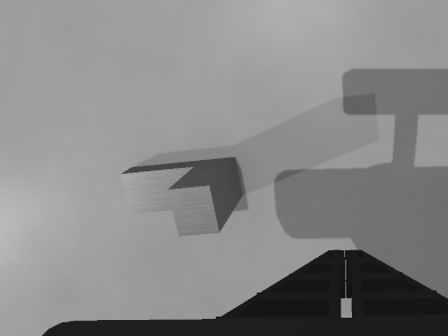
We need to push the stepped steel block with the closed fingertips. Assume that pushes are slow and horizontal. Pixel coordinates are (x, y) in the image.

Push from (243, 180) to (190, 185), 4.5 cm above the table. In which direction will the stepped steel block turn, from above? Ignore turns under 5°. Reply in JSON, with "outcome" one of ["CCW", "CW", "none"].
{"outcome": "CCW"}
